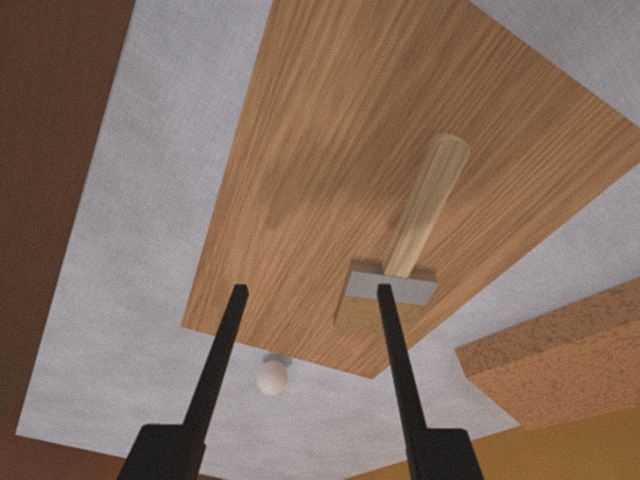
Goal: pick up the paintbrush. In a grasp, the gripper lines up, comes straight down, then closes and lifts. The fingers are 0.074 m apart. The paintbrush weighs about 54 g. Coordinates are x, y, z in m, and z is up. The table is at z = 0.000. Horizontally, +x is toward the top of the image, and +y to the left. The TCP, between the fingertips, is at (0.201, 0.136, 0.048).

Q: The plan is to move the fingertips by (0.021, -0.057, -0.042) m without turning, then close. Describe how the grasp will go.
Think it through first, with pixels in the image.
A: Open fingertips: (344, 220) and (459, 218)
Their height above the table: 0.007 m
Way in: clear.
The fingers overlap it by 0.005 m from their tips.
Width at the pads: 0.018 m
Once gripped, the pads press on it head-on.
Weight: about 54 g
Center of mass: (391, 278), 0.055 m horizontally from the middle of where it's gripped
The pads can hold that.
Answer: It's held firmly, and lifts cleanly.

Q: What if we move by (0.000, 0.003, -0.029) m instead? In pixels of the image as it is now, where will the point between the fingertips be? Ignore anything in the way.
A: (309, 255)
